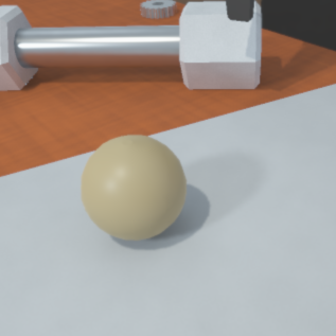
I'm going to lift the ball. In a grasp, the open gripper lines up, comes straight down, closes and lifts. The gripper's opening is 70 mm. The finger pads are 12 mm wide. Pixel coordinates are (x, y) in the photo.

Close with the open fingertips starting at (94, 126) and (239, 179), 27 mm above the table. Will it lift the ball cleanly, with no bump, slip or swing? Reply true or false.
false
